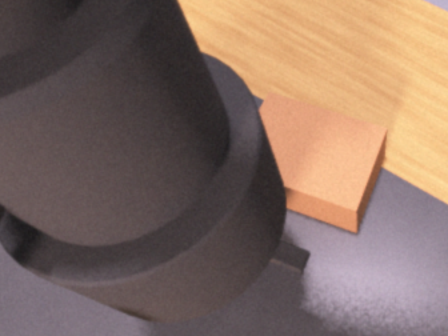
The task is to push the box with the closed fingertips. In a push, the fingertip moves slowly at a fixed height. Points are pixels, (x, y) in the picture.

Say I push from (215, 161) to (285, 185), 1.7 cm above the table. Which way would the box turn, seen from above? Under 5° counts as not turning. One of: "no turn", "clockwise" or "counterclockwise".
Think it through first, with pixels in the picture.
In the picture, it goes mostly right.
The center of mass is at (312, 160).
The push's line passes below the center of mass.
Pushing right, below the center of mass, turns it counterclockwise.
Answer: counterclockwise
